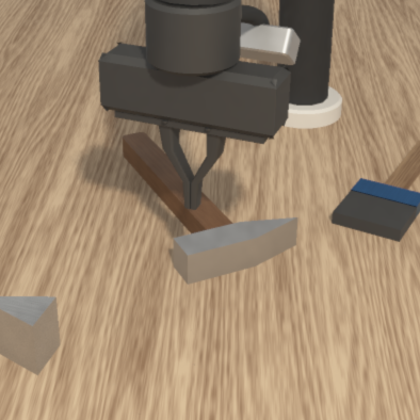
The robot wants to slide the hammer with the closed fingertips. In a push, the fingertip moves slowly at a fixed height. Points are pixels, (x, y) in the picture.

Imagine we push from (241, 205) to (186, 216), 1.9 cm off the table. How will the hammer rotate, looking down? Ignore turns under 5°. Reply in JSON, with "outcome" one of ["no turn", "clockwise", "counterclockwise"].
{"outcome": "counterclockwise"}
